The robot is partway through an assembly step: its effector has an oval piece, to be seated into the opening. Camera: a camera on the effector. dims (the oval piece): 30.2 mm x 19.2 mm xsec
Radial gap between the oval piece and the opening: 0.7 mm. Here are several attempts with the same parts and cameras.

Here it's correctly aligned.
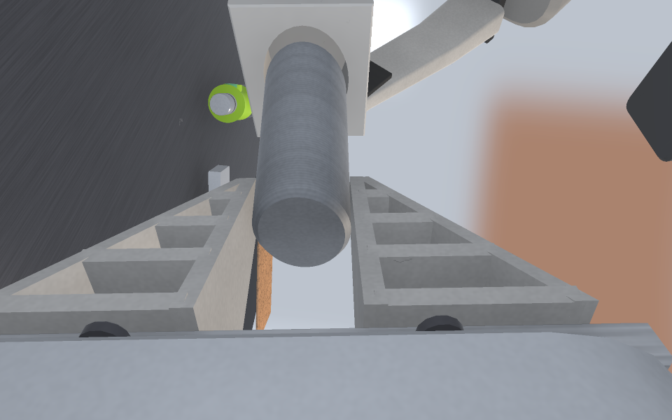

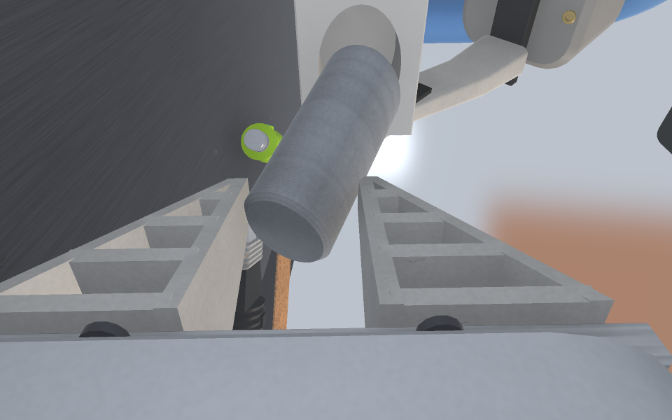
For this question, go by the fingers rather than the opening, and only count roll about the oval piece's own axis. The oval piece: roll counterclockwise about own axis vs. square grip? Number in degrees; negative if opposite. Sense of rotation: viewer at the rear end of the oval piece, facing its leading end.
-6

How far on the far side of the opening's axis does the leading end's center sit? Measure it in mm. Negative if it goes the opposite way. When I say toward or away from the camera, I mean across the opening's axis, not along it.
0.1

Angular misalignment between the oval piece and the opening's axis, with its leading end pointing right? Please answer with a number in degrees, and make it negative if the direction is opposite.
26

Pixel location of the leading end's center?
(361, 90)

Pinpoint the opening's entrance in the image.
(359, 68)

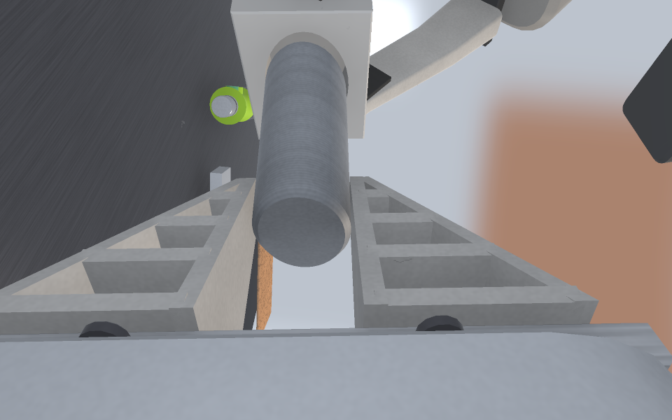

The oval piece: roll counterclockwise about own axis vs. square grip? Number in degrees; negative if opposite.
0

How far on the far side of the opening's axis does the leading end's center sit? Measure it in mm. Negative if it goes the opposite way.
-2.3

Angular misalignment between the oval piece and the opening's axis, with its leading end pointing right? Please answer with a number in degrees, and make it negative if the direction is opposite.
0

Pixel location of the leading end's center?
(306, 90)

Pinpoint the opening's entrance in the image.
(307, 85)

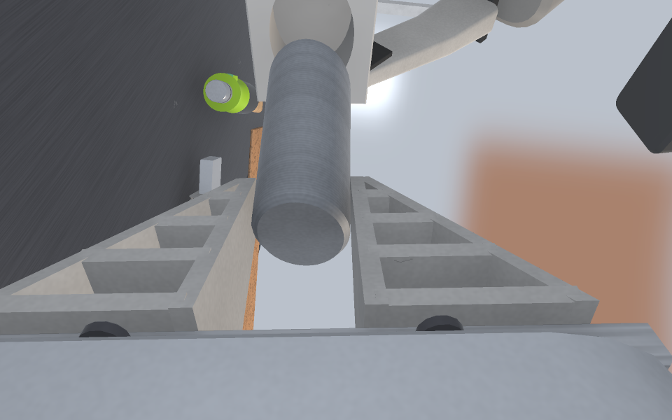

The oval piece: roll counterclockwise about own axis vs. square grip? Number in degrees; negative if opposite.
0

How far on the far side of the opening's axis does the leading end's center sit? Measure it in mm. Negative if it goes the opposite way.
5.5

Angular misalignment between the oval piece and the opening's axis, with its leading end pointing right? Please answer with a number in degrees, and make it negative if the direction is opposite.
1

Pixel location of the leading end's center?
(310, 86)

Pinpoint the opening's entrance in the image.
(311, 37)

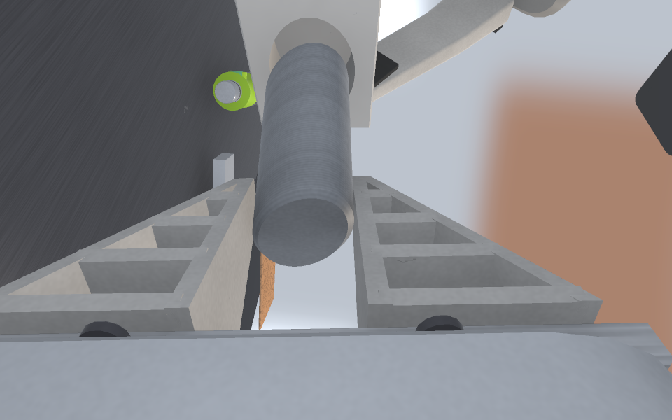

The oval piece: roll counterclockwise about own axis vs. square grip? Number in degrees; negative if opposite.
-16

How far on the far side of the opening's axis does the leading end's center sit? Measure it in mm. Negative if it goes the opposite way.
1.6

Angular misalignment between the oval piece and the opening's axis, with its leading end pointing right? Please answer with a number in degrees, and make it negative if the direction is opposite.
-1

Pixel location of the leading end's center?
(306, 90)

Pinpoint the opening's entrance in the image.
(312, 73)
